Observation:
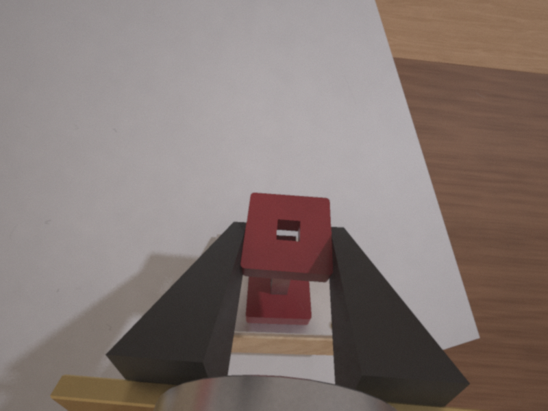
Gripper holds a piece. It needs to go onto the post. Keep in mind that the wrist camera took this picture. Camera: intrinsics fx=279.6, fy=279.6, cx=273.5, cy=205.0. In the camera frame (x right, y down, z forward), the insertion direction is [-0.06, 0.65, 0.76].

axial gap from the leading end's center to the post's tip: 3 mm
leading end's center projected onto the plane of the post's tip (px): [286, 244]

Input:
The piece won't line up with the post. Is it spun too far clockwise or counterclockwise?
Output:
It's spun 2.8° too far clockwise.

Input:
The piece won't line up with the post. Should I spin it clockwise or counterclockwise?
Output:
Spin it 2.8° counterclockwise.
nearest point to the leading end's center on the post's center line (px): [287, 240]
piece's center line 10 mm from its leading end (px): [288, 230]

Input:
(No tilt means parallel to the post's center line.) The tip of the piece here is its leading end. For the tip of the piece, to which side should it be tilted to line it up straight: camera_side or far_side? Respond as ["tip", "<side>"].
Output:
["tip", "camera_side"]

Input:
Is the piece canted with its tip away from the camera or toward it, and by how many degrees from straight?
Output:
Tip away from the camera, 8.1°

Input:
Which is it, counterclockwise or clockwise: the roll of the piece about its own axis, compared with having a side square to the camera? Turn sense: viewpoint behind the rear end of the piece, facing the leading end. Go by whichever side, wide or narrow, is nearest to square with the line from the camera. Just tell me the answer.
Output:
counterclockwise
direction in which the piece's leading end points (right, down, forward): [-0.03, 0.54, 0.84]
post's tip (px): [286, 243]
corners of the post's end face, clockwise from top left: [276, 235], [296, 235], [296, 253], [276, 252]

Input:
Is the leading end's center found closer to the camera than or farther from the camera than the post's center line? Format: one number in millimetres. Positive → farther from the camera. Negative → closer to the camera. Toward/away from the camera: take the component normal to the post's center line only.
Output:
0
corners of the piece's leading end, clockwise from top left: [251, 204], [325, 209], [328, 283], [241, 276]
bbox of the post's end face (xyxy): [276, 235, 296, 253]
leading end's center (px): [286, 240]
